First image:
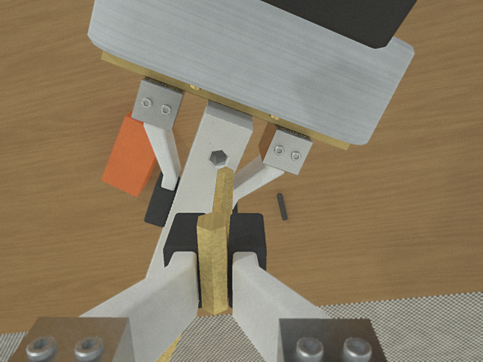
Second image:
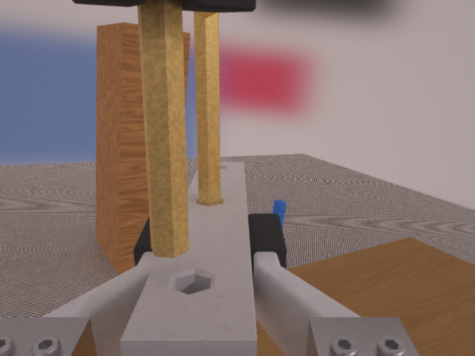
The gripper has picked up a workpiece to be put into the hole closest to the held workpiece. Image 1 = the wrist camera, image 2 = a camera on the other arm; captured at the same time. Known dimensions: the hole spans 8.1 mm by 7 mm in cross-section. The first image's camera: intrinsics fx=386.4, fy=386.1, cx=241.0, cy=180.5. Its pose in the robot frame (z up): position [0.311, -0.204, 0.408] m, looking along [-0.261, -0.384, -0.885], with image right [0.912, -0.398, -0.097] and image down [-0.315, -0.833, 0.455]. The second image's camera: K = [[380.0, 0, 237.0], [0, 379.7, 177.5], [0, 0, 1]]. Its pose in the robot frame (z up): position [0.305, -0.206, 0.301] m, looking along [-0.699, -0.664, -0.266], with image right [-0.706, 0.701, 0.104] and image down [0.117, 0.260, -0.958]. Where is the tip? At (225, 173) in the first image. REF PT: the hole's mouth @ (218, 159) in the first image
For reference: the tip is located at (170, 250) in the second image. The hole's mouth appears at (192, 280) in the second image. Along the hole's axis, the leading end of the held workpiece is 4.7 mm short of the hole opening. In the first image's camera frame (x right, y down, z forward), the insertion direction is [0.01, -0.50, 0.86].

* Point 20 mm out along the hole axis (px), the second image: (188, 179)

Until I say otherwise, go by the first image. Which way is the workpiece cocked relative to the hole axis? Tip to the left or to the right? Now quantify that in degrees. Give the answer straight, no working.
Right, 0.2°

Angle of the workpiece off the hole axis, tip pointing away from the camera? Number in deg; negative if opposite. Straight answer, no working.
0.8

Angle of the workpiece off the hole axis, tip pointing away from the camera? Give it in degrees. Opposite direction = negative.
0.8

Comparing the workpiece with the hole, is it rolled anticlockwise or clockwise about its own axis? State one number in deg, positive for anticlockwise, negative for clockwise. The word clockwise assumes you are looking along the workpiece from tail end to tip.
21.0

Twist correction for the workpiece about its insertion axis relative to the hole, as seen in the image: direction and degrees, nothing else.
clockwise 21.0°

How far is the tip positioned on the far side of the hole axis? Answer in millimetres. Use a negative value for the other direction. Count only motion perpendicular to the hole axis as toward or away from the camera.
4.0
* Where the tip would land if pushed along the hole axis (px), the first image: (226, 168)
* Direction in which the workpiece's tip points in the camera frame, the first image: [0.01, -0.49, 0.87]

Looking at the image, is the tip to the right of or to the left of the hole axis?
Right

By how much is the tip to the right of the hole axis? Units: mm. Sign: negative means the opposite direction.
3.6
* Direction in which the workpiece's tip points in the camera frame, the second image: [-0.01, 0.96, 0.26]
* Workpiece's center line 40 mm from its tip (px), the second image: (160, 32)
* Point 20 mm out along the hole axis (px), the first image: (215, 183)
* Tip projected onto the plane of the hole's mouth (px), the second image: (171, 272)
